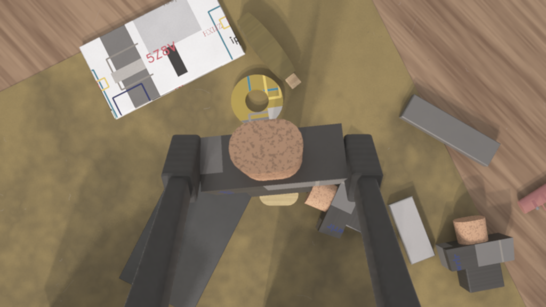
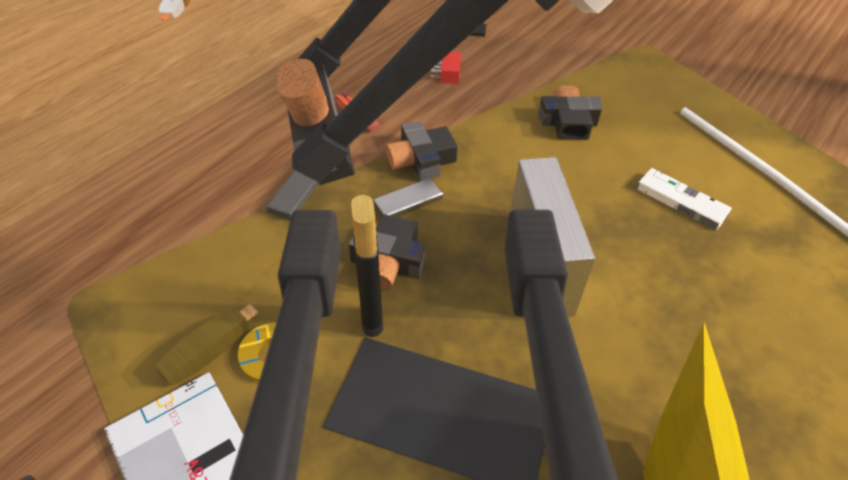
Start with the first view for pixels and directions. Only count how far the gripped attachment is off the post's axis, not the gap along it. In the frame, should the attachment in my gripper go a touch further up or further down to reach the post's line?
down
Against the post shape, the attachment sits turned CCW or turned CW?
CCW
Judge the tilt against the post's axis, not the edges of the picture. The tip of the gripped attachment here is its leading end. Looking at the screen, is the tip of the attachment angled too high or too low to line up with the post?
Too low
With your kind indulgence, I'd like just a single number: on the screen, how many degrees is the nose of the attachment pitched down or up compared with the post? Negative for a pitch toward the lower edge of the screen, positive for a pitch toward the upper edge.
-12°
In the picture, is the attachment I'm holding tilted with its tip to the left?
No
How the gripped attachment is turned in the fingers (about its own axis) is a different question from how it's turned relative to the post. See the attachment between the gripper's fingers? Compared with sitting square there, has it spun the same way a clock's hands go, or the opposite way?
It has spun the opposite way to a clock's hands, by 4°.
